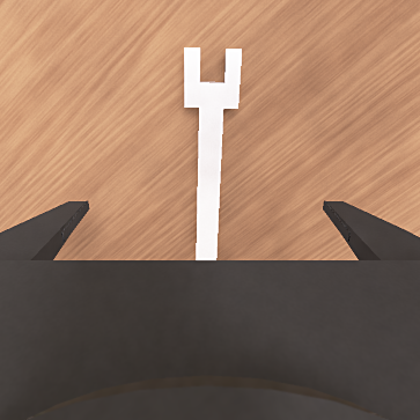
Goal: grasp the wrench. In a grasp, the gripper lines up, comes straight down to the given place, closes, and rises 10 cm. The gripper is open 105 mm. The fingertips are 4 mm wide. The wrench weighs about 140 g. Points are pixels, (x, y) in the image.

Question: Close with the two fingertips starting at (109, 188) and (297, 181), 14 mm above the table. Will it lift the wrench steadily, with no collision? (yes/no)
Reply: no
